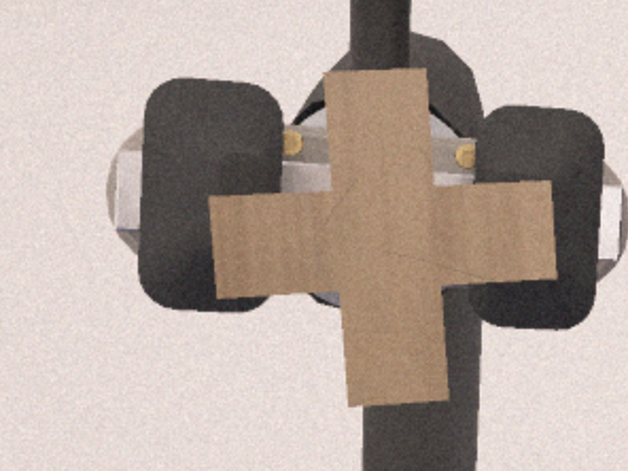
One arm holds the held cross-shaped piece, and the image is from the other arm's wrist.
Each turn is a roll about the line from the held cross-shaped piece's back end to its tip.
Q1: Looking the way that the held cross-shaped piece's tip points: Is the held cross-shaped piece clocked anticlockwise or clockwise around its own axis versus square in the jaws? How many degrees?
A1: clockwise, 7°
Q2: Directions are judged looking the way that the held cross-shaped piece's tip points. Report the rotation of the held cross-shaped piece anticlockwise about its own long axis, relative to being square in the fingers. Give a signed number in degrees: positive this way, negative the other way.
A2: -7
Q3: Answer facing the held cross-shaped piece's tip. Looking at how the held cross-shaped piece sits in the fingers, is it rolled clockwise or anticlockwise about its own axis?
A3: anticlockwise
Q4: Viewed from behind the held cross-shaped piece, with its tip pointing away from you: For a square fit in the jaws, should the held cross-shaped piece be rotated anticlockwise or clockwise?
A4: anticlockwise
